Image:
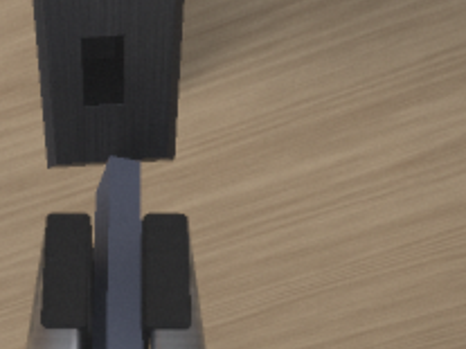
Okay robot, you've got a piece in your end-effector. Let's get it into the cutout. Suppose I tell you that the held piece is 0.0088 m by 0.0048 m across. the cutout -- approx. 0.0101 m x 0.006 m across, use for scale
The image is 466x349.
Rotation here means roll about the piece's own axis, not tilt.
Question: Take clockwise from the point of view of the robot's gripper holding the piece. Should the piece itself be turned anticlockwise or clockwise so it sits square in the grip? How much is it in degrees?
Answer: anticlockwise, 15.2°
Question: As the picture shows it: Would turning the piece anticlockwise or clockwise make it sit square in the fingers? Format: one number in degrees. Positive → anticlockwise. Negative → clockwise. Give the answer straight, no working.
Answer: 15.2
